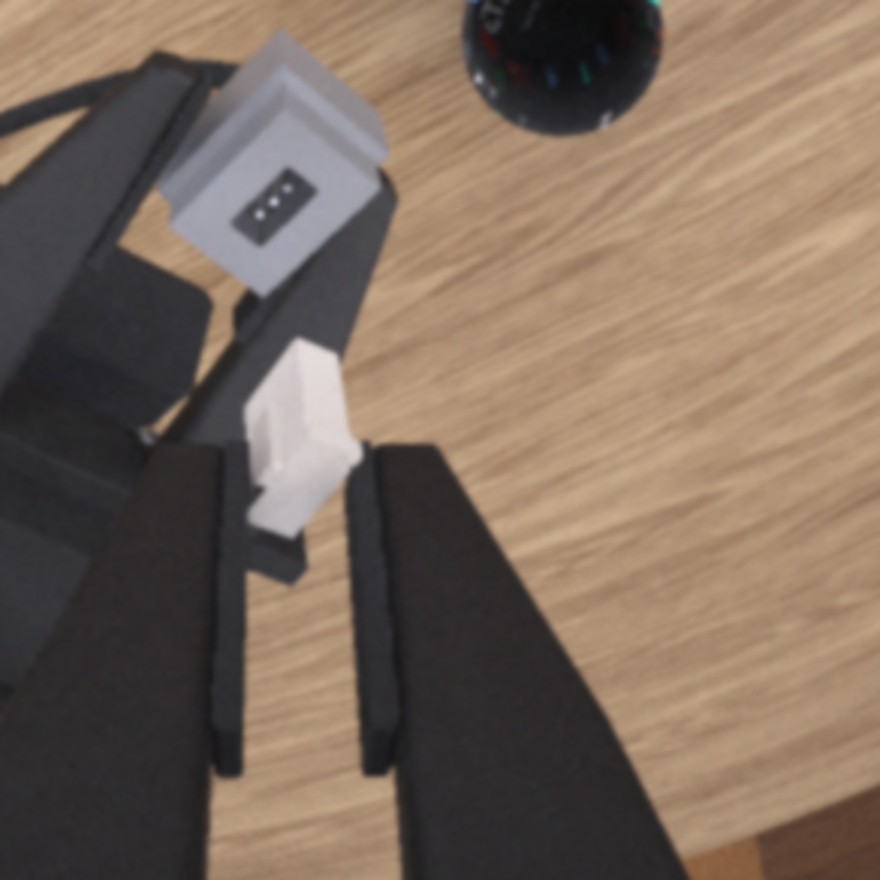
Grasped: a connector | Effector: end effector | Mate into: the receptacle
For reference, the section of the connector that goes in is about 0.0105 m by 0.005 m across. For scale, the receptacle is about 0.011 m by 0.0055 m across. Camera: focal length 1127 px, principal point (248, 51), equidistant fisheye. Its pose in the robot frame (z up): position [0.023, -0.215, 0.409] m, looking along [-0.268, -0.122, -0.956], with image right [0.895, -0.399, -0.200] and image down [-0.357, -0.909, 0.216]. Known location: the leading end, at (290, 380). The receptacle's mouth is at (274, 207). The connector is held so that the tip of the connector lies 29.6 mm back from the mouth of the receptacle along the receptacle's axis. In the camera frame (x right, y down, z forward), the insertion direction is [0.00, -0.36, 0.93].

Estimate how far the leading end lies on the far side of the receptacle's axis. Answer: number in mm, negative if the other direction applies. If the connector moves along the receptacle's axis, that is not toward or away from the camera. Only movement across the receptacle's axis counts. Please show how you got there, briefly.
Leading end at (290, 380), receptacle at (274, 207)
Gap along the axis ≈ 29.6 mm
Pushed straight in, it lands at (283, 234)
Its miss has a component of 27.2 px farther from the camera
Scale that way ≈ 7.0 px/mm
Offset = 27.2 / 7.0 = 3.9 mm
Answer: 3.9
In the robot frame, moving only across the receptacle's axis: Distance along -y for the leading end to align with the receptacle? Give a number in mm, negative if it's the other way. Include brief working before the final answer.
Move right ≈ -1.0 mm, along [0.92, -0.35, -0.19]
Move farther from the camera ≈ -3.9 mm, along [-0.38, -0.91, -0.15]
y: -1.0 × -0.35 + -3.9 × -0.91 = 3.9 mm
Answer: -3.9
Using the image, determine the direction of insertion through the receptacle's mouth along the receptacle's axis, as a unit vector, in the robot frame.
[-0.12, 0.21, -0.97]
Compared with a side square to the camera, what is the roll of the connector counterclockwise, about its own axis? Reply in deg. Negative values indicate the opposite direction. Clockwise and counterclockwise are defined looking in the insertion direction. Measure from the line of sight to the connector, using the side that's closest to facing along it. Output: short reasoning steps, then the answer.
Across its leading end, its midline runs from (269, 372) to (311, 389)
Square to the camera, that would run from (266, 383) to (315, 378)
So it's rolled about 35° clockwise
Answer: -35
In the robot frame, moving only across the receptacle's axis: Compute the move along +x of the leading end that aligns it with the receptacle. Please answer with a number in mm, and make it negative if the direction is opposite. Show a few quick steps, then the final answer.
Move right ≈ -1.0 mm, along [0.92, -0.35, -0.19]
Move farther from the camera ≈ -3.9 mm, along [-0.38, -0.91, -0.15]
x: -1.0 × 0.92 + -3.9 × -0.38 = 0.6 mm
Answer: 0.6
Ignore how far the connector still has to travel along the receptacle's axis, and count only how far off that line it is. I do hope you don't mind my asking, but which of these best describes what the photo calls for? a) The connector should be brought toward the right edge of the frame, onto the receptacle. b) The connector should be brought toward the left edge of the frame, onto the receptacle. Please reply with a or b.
b
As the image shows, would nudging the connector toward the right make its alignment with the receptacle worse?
Yes
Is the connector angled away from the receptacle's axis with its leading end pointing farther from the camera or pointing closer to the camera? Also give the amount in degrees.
closer, 1°
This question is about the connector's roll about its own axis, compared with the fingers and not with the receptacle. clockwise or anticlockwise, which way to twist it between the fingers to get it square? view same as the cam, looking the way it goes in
anticlockwise
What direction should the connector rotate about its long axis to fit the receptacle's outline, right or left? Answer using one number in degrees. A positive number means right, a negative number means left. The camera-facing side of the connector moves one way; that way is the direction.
12
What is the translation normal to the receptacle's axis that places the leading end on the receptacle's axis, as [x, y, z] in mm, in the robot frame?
[0.6, 3.9, 0.8]
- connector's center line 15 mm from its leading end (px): (300, 482)
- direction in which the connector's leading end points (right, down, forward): [-0.03, -0.38, 0.92]
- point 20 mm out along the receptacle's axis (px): (277, 298)
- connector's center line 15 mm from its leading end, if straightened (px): (295, 480)
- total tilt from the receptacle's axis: 2°
